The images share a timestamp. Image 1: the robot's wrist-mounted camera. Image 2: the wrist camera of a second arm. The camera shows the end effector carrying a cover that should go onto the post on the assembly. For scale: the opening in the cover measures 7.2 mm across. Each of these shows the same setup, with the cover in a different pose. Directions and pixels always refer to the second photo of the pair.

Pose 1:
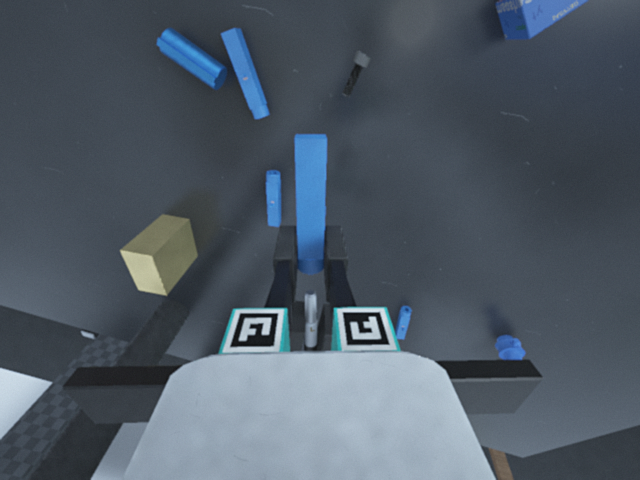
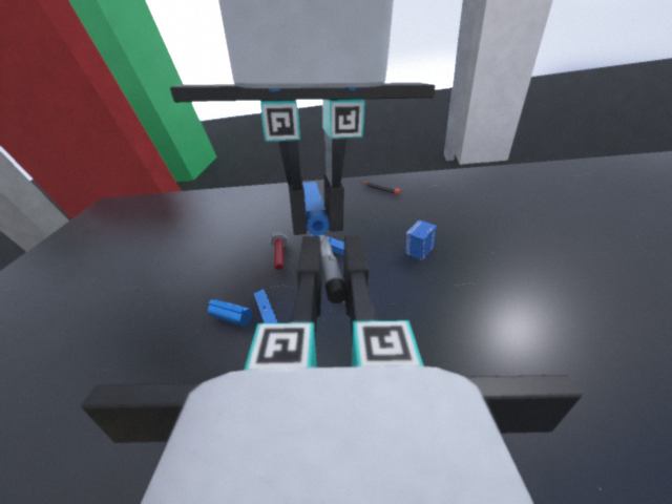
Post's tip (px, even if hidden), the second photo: [322, 239]

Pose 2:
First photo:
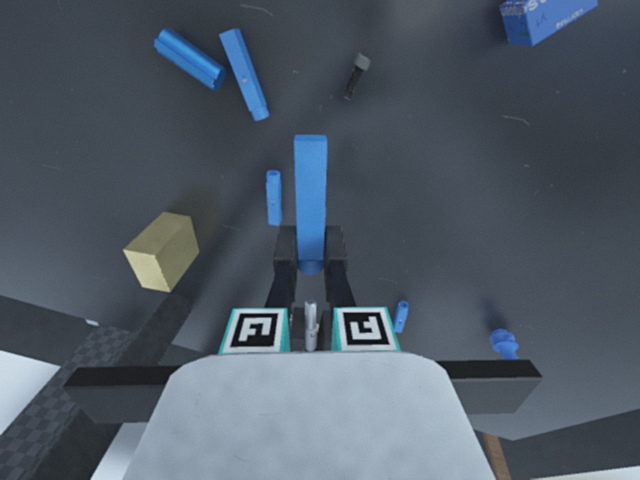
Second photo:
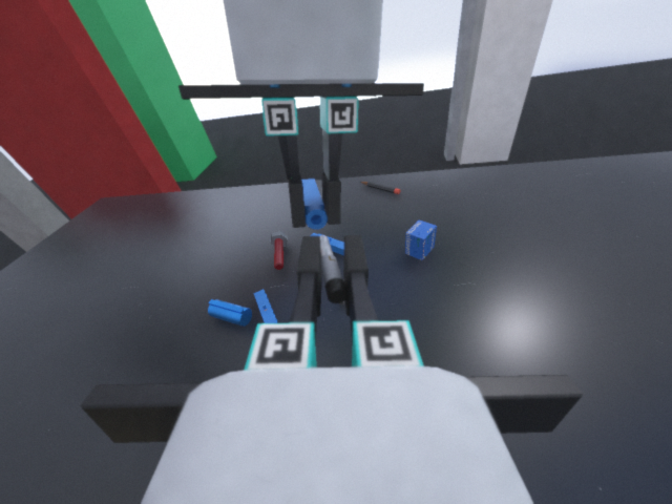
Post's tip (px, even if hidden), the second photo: [322, 239]

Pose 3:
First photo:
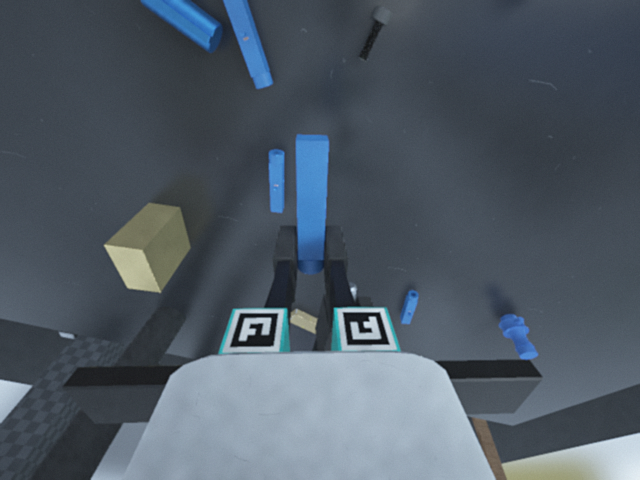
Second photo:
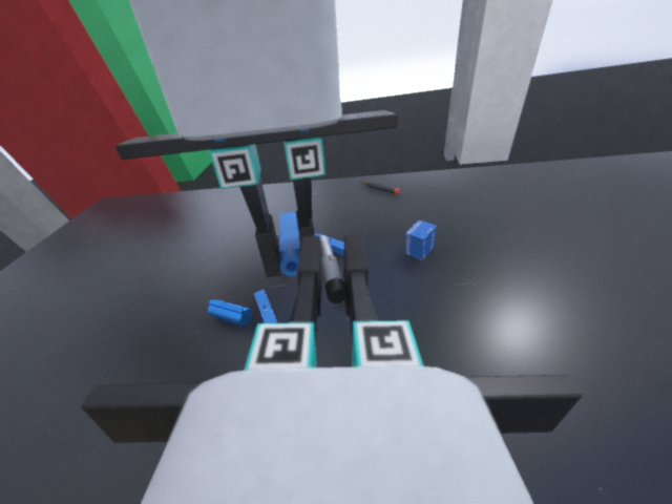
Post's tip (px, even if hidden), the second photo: [322, 239]
